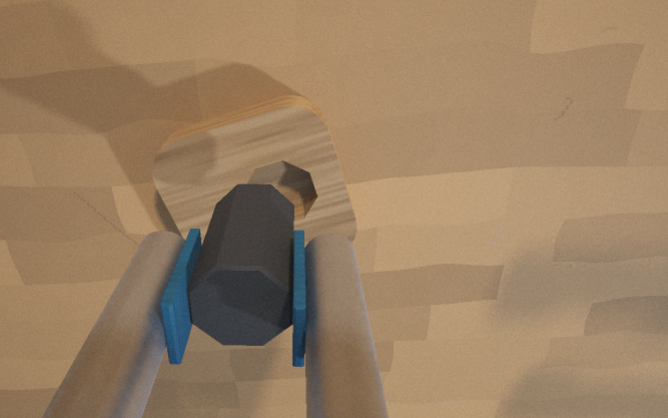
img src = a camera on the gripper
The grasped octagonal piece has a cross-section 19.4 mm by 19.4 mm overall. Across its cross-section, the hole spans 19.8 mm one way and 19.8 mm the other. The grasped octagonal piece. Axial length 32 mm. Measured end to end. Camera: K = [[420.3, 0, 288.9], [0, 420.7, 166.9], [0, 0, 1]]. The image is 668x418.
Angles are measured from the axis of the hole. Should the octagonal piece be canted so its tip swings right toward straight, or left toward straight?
Left

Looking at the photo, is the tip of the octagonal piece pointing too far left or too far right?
It's pointing too far right.

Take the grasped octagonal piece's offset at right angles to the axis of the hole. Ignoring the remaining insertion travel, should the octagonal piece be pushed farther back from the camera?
Yes.

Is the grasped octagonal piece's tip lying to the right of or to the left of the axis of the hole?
Left

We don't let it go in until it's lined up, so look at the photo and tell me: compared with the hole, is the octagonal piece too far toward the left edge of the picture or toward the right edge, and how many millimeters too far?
Toward the left edge, 6.2 mm

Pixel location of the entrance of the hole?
x=280, y=194

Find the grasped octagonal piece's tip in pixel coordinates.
x=255, y=217

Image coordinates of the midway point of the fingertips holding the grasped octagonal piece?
x=248, y=255

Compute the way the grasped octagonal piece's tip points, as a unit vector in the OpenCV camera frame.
[0.02, -0.43, 0.90]

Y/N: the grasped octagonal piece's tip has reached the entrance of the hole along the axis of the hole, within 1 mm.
No

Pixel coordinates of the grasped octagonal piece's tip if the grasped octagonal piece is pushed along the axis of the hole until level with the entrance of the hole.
x=258, y=190
